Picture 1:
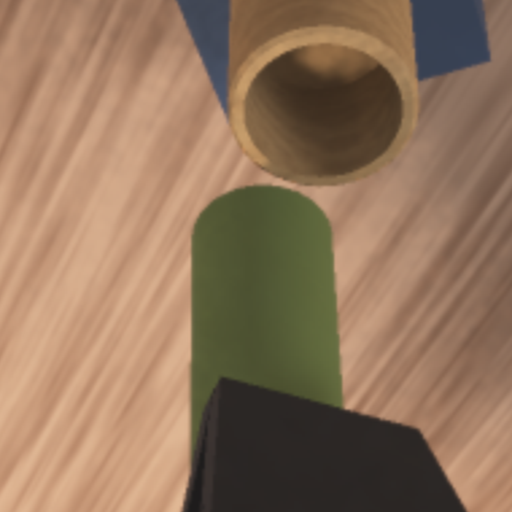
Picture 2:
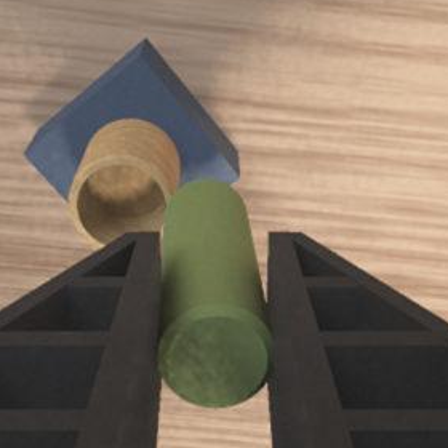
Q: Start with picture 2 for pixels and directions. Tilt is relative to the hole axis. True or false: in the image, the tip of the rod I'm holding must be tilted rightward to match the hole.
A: True

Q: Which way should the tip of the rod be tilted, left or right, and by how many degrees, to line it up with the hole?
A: Right, 2 degrees

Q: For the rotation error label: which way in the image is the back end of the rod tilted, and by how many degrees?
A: Right, 2°

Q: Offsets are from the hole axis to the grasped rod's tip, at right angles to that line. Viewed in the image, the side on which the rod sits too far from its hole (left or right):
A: Right

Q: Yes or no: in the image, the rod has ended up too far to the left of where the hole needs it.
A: No

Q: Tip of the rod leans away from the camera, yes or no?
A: Yes

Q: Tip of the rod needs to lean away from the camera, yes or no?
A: No

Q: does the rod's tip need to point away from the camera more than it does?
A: no
